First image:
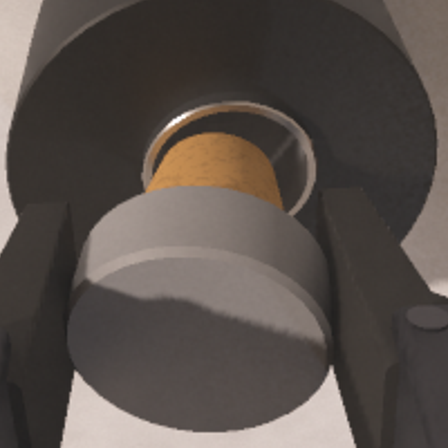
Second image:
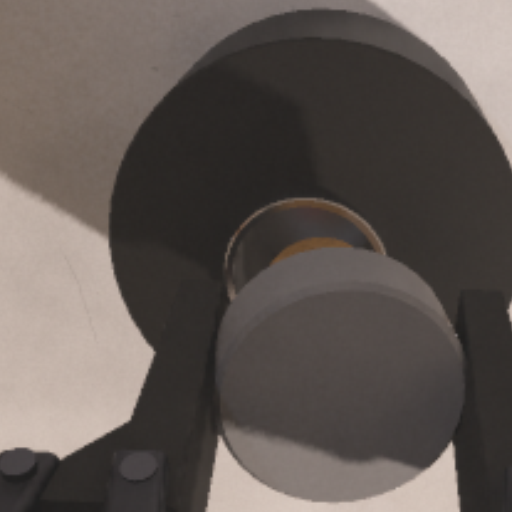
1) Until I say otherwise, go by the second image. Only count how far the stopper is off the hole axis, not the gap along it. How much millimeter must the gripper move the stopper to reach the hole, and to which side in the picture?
3 mm to the left
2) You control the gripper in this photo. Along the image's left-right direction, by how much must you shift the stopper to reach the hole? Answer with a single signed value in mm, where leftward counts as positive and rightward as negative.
+3 mm
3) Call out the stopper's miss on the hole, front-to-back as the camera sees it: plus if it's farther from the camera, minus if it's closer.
+1 mm
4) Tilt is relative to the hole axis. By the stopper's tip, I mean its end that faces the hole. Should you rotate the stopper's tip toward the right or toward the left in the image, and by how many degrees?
Toward the right, 7°
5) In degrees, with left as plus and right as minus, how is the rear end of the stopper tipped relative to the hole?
-7°
